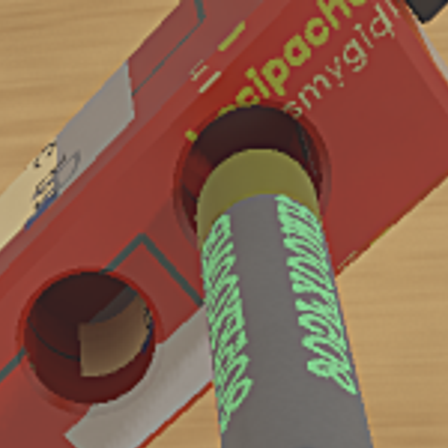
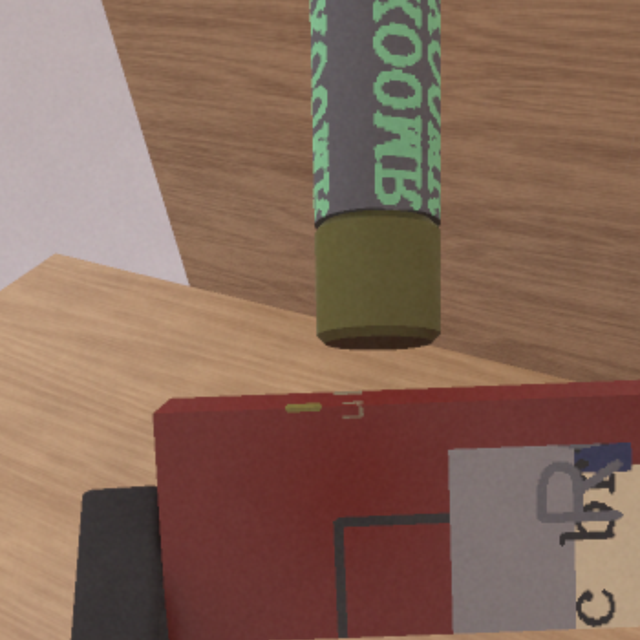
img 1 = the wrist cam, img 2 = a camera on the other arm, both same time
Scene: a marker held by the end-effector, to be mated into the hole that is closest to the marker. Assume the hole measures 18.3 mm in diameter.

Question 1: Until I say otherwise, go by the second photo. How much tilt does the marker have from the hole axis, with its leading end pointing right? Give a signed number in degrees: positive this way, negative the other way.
-1
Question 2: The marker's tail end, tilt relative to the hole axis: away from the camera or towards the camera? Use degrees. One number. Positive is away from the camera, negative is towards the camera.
-1
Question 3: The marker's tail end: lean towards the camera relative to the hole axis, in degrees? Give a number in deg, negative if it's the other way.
1
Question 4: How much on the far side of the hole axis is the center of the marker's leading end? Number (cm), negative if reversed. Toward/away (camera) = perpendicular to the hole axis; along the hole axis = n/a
0.0
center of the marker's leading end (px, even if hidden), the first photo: (256, 211)
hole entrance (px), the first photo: (252, 188)
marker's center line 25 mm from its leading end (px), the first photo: (272, 306)
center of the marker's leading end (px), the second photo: (378, 343)
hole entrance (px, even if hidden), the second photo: (379, 400)
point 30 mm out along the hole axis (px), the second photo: (370, 143)
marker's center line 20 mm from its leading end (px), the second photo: (376, 170)
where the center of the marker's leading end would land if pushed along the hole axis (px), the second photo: (380, 400)
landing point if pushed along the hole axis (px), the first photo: (250, 189)
